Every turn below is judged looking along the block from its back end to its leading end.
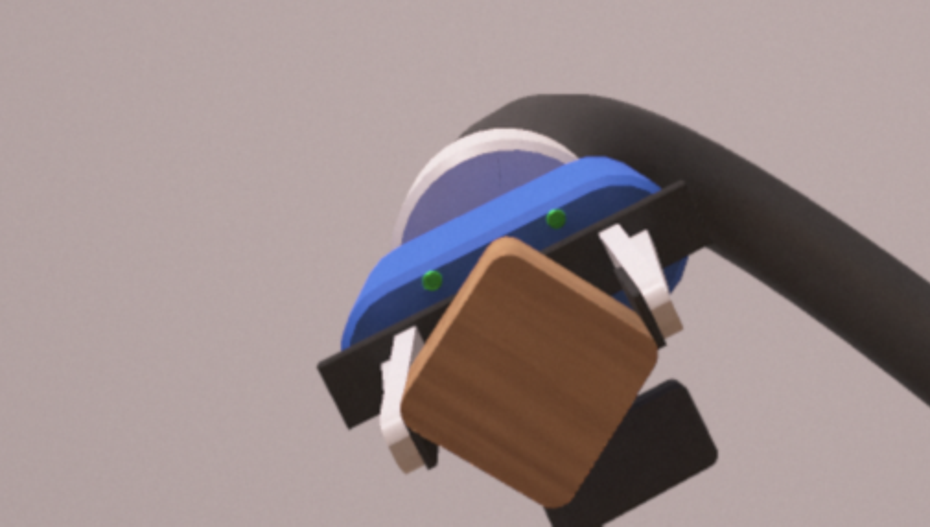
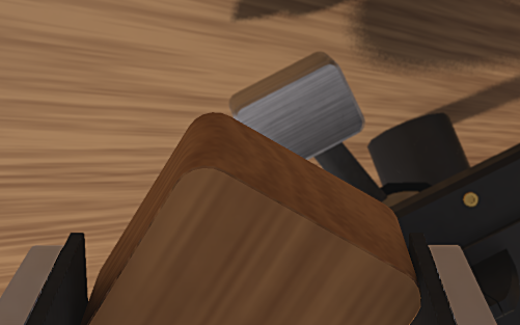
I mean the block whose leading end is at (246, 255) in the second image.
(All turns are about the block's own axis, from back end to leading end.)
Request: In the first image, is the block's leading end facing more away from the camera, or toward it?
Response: toward
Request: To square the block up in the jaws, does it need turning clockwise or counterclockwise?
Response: counterclockwise
